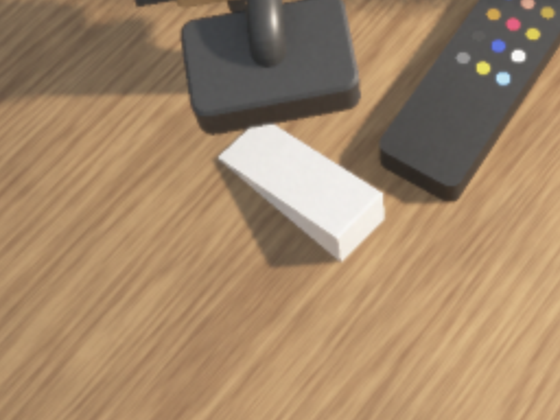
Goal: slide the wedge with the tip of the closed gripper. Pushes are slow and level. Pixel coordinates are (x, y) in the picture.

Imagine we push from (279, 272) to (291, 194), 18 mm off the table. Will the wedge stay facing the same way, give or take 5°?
No.

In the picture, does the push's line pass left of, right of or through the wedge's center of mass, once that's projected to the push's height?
Left of it

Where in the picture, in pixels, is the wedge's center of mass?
(315, 194)

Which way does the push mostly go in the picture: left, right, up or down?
up
